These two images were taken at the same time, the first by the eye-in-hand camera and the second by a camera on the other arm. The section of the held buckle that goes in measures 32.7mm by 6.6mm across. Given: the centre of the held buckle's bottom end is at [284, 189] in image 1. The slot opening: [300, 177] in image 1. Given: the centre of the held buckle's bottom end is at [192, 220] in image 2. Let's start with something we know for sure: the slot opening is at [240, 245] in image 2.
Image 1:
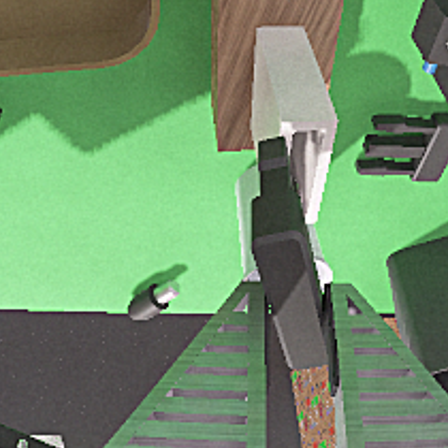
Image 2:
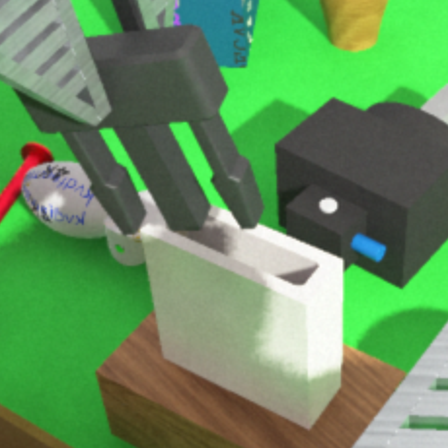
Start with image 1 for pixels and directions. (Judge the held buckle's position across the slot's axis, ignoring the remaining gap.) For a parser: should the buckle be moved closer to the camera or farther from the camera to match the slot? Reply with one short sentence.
It should be moved farther from the camera.

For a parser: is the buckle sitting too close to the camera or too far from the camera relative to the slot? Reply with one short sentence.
It is too close to the camera.
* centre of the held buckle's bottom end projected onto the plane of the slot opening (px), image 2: [196, 253]
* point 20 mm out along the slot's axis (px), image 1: [315, 238]
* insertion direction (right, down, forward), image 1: [-0.08, -0.81, 0.58]
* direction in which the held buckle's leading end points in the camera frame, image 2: [0.28, 0.70, 0.66]

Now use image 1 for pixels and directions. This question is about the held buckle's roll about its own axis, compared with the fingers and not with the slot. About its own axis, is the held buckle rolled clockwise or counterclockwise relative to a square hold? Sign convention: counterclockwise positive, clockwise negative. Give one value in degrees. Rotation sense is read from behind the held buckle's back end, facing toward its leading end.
+17
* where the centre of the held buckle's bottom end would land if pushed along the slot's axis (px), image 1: [278, 162]
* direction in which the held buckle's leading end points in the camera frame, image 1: [0.05, -0.63, 0.78]

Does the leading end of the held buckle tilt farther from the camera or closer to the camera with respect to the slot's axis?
farther

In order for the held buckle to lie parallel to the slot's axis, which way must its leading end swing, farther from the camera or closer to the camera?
closer
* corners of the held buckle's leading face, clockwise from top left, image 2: [134, 212], [265, 205], [255, 229], [121, 235]
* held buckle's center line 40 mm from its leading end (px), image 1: [295, 306]

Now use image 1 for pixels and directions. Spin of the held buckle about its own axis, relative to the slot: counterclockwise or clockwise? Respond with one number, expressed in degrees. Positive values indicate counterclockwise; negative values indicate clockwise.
+16

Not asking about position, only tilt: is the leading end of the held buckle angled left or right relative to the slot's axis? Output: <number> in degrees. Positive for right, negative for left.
+3

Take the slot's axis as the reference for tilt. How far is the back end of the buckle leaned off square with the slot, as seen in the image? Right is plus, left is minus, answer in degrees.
-3°
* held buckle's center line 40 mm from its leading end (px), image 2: [101, 54]

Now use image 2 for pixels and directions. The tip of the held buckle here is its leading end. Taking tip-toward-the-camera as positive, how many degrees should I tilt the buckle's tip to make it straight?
-4 degrees

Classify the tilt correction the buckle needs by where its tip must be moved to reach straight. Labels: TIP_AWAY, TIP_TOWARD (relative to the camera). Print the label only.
TIP_AWAY
